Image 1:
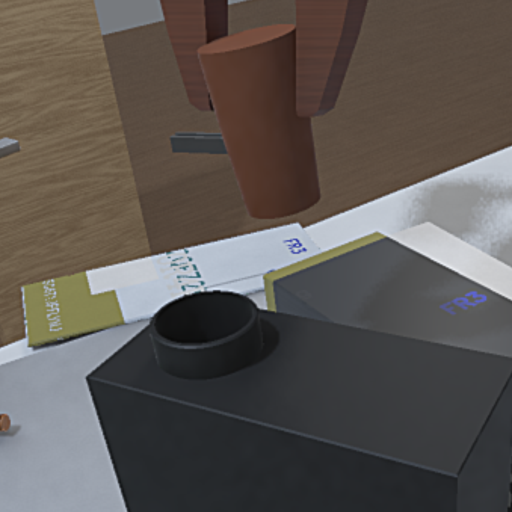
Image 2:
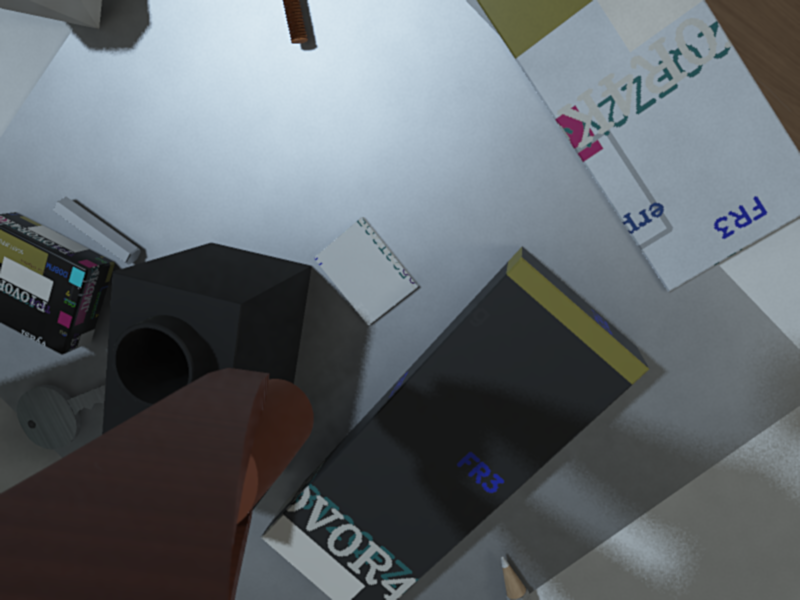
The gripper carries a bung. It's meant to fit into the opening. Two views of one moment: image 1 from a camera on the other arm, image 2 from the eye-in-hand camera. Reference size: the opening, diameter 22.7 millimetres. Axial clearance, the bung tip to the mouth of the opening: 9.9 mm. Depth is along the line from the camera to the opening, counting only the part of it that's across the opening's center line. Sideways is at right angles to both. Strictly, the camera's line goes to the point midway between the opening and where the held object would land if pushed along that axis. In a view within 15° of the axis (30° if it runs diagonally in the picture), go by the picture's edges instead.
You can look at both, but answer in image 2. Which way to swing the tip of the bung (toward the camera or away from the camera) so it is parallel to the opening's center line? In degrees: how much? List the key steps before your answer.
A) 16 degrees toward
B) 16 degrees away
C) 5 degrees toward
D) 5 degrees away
If it were straight, the bung would be seen about 32° from end-on
It's seen about 27° from end-on
Its back end leans 32 - 27 = 5° toward the camera, so its tip points away from the camera
Answer: C
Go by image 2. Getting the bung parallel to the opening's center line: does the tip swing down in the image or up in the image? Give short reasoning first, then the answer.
Tip at (277, 416)
10 mm back along its center line: (262, 427)
If it were straight, that would be at (261, 432)
The difference has a component of 3.8 px up in the image
At about 4.15 px/mm, that's 3.8 / 4.15 = 0.9 mm
Its back end leans asin(0.9 / 10) = 5° that way, so its tip points down in the image
Answer: Up
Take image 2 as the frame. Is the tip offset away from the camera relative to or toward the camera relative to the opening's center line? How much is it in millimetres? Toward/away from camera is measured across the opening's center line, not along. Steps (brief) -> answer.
Image 2: tip at (277, 416), opening at (151, 366)
Image 1: tip at (284, 203), opening at (203, 316)
Let g be the gap along the axis, d the offset away from image 2's camera, and s the offset downward in image 2
s ≈ 30.8 mm
In image 2 it looks -18.9 mm out along the axis: 0.61 g + 0.78 d - 0.1 s = -18.9
In image 1 it looks 24.7 mm out along the axis: 0.87 g - 0.49 d + 0.08 s = 24.7
Solving: g = 9.8 mm, d = -28.0 mm
Answer: Toward, 28.0 mm
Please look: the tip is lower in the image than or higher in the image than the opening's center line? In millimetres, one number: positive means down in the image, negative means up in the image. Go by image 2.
30.8
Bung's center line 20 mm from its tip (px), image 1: (265, 125)
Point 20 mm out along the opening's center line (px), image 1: (188, 236)
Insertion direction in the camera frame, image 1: [0.10, 0.79, 0.60]
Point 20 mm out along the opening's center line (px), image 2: (106, 393)
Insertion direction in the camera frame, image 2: [0.19, -0.23, 0.95]
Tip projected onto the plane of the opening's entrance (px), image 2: (291, 401)
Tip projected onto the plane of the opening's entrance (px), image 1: (287, 239)
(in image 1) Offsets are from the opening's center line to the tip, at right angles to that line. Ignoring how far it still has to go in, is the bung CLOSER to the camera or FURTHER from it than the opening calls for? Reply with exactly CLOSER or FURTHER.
FURTHER
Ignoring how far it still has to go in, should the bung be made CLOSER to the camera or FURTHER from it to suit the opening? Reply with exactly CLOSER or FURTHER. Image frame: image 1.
CLOSER
